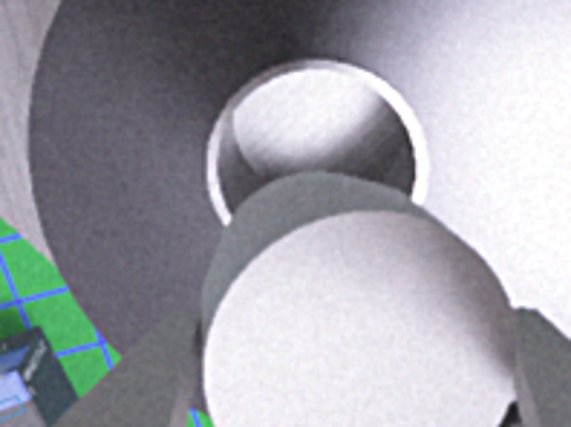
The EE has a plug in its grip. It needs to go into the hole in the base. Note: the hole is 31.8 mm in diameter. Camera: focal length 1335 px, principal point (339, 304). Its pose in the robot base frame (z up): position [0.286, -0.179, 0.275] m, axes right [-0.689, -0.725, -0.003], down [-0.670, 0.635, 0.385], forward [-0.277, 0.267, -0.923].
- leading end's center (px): (312, 266)
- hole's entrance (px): (317, 170)
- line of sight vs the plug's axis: 20 degrees
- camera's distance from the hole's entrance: 21.1 cm
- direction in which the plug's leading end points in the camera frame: [-0.18, -0.33, 0.92]
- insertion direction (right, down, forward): [0.00, -0.38, 0.92]
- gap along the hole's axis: 45.1 mm
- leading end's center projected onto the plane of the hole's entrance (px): (318, 164)
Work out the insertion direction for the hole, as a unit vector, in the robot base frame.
[0.00, 0.00, -1.00]
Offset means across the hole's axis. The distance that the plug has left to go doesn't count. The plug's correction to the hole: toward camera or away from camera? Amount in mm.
Away from camera, 1.1 mm.
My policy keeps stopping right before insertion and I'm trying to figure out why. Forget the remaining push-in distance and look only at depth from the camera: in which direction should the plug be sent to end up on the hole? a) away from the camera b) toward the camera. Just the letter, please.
a
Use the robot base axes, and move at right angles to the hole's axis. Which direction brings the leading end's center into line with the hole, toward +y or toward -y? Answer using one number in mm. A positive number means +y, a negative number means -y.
0.9
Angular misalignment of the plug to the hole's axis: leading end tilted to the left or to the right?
left
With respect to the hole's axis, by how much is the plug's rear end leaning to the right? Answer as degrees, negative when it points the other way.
10
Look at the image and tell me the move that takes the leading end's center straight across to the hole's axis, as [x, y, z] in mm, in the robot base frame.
[-0.6, 0.9, 0.0]
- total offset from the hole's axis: 1.1 mm
